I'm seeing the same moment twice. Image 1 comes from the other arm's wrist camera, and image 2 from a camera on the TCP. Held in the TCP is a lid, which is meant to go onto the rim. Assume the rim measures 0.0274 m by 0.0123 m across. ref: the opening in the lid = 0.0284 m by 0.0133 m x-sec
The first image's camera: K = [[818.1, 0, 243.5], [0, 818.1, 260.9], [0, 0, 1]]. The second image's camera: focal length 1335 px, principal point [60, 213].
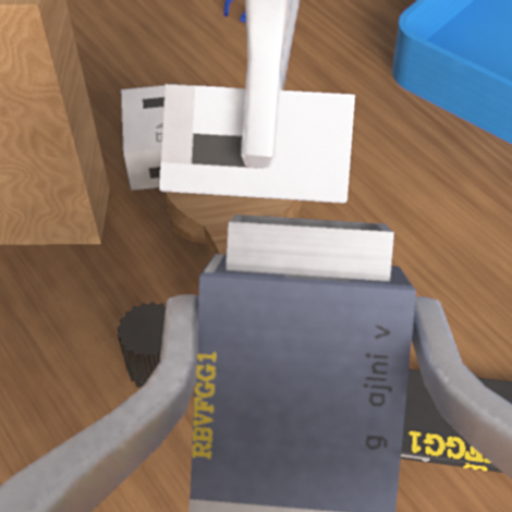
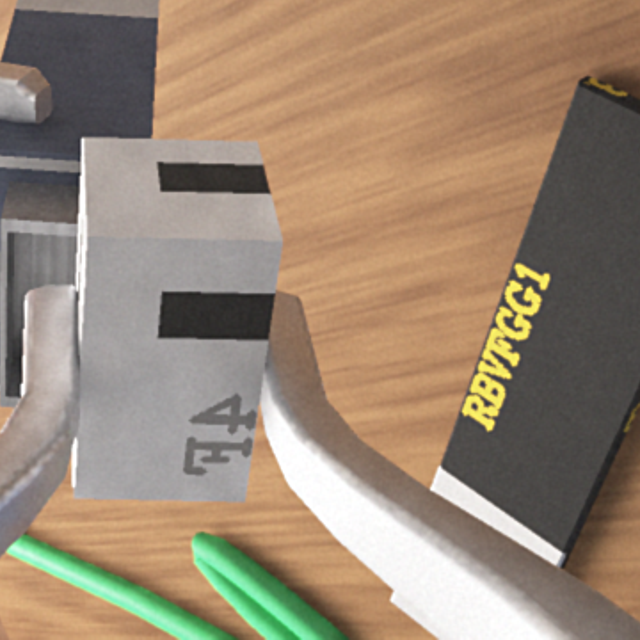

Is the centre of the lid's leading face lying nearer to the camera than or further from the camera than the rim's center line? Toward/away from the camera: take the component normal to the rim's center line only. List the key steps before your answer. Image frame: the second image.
The second image: leading end at [158, 269], rim at [52, 321]
The first image: leading end at [255, 196], rim at [310, 223]
Let g be the gap along the axis, d the offset away from the second image's camera, and s the offset to the right in the second image
s ≈ 11.5 mm
In the second image it looks -7.4 mm out along the axis: 0.61 g + 0.79 d - 0.05 s = -7.4
In the first image it looks 4.3 mm out along the axis: 0.99 g + 0.12 s = 4.3
Solving: g = 2.9 mm, d = -10.9 mm
So: nearer
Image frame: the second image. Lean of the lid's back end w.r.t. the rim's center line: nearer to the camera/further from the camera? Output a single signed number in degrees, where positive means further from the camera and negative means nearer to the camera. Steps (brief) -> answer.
If it were straight, the lid would be seen about 35° from end-on
It's seen about 35° from end-on
Its back end leans 35 - 35 = 0°
So: 0
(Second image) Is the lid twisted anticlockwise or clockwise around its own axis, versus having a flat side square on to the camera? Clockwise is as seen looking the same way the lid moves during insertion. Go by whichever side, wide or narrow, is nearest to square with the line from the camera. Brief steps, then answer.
Across its leading end, its midline runs from [77, 267] to [240, 271]
Square to the camera, that would run from [77, 278] to [241, 260]
So it's rolled about 9° clockwise
So: clockwise
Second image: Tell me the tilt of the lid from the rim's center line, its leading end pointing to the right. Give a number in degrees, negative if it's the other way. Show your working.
Leading end at [158, 269]
10 mm back along its center line: [165, 324]
If it were straight, that would be at [156, 323]
The difference has a component of 8.3 px to the right
At about 9.63 px/mm, that's 8.3 / 9.63 = 0.9 mm
Its back end leans asin(0.9 / 10) = 5° that way, so its leading end points to the left
So: -5
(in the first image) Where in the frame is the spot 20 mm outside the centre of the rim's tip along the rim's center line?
[318, 106]
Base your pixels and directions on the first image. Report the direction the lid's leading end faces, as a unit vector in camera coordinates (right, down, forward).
[-0.06, 0.99, 0.08]
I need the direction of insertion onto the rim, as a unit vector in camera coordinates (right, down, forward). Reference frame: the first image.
[-0.05, 0.98, 0.17]
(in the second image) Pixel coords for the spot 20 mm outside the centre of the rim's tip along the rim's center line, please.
[35, 436]
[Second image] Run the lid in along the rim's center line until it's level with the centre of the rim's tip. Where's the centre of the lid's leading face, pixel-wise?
[159, 254]
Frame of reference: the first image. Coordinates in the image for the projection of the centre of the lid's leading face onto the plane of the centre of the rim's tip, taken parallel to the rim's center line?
[254, 212]
